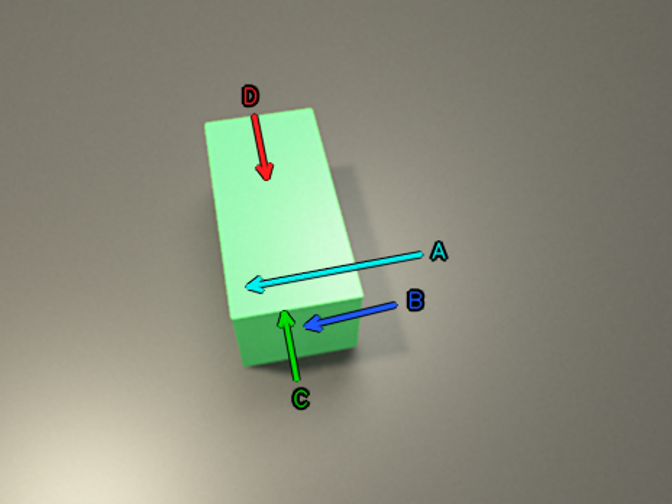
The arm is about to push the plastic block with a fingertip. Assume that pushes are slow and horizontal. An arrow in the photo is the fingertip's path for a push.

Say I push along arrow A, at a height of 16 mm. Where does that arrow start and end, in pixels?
From (420, 254) to (249, 286)

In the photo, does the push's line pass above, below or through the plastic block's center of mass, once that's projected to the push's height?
Below it

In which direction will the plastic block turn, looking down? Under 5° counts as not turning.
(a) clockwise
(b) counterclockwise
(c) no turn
a
